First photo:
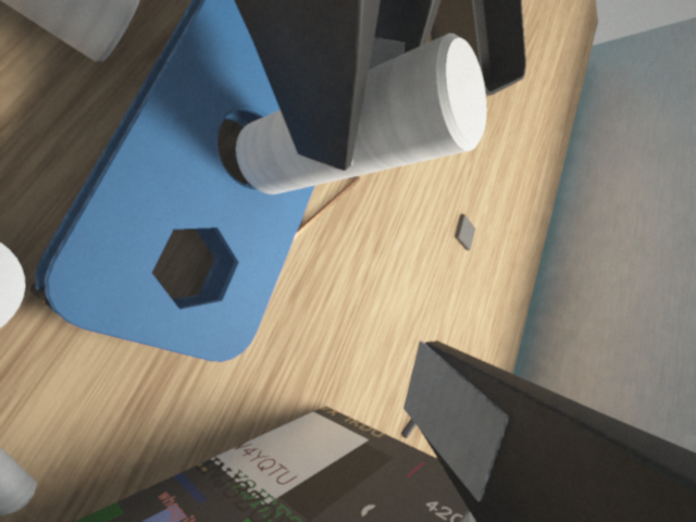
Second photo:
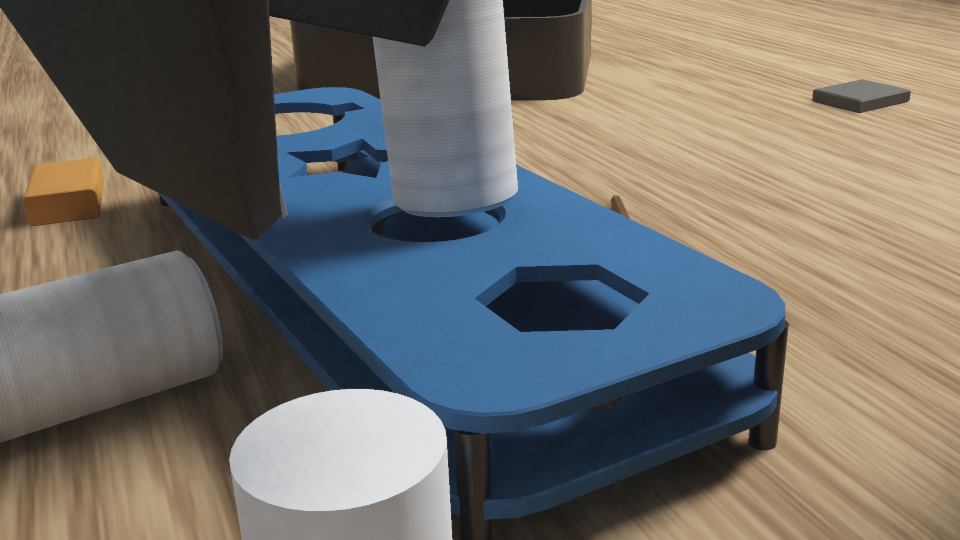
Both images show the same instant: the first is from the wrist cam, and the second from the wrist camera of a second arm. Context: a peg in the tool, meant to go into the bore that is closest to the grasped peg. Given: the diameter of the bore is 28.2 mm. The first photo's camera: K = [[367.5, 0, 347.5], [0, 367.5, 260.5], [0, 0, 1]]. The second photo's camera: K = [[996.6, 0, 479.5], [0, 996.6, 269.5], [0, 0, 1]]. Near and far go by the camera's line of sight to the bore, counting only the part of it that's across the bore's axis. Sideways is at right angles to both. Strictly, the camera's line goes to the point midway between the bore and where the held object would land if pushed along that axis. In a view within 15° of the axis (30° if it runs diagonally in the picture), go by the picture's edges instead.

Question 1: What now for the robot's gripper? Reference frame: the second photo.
Swing the peg's rear end 3° right and 4° to the near side, pivoting on its tip. Shift the peg 4.8 mm left. Then push it straight in.
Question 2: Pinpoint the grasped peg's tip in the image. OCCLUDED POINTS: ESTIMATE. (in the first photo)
(264, 159)
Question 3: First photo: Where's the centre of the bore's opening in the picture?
(254, 148)
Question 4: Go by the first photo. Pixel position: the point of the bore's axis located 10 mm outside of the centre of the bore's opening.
(269, 144)
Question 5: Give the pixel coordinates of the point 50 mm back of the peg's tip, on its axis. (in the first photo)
(370, 124)
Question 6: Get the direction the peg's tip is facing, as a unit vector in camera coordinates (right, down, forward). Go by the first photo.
[-0.76, 0.02, 0.65]
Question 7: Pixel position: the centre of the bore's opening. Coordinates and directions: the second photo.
(434, 215)
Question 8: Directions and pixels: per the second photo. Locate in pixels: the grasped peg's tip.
(456, 200)
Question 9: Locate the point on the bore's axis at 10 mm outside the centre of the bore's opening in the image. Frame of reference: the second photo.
(431, 170)
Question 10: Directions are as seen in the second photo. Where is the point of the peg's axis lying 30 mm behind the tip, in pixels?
(441, 59)
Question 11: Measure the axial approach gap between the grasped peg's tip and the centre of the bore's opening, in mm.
3.0 mm
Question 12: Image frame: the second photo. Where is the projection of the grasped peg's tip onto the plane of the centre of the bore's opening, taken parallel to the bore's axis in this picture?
(456, 214)
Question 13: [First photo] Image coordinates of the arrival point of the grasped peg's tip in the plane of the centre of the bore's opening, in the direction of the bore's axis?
(260, 160)
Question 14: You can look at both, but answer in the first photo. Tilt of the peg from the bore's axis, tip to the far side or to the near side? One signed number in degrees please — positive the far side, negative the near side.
-3
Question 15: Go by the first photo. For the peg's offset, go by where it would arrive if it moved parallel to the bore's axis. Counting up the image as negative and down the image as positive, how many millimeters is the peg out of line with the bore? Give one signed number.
+4.6 mm
